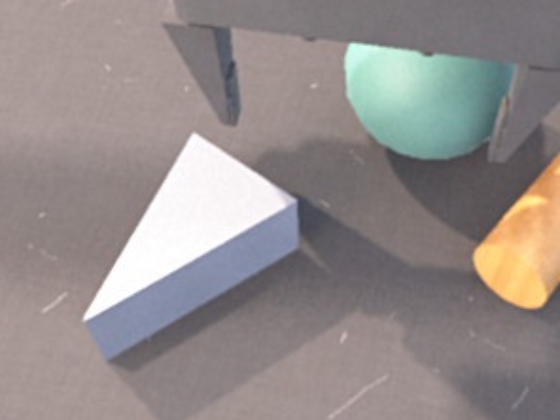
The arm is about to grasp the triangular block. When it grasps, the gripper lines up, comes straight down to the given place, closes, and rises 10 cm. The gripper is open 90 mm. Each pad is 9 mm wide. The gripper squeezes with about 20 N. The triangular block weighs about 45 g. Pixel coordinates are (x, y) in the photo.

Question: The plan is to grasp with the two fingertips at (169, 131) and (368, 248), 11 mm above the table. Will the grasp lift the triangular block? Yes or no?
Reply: No
